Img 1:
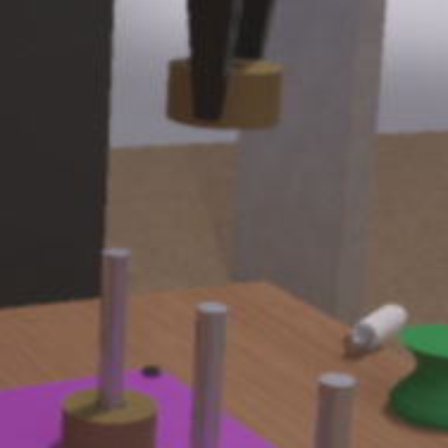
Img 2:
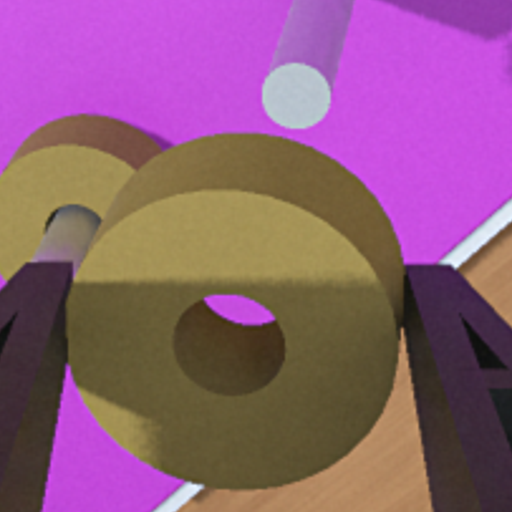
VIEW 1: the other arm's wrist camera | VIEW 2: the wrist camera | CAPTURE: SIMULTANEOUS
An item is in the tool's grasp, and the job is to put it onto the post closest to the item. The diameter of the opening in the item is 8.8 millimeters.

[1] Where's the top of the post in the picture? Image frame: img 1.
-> [212, 307]

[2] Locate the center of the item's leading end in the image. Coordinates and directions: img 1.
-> [222, 119]

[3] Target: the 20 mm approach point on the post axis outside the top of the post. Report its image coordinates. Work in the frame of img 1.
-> [217, 224]

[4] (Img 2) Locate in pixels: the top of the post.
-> [296, 96]

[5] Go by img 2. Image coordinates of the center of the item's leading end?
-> [248, 277]

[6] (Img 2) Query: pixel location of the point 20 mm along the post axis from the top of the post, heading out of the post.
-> [275, 166]

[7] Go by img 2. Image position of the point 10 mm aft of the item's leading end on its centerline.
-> [233, 331]

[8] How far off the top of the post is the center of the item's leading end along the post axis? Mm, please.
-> 44.7 mm

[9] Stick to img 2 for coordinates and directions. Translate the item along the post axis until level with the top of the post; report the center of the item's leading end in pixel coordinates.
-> [300, 96]

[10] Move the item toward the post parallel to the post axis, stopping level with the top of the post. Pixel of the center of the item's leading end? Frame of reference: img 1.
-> [211, 308]

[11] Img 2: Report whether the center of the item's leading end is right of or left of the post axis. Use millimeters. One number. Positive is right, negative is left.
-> 0.5

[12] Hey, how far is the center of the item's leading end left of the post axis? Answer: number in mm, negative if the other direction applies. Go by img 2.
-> -0.5
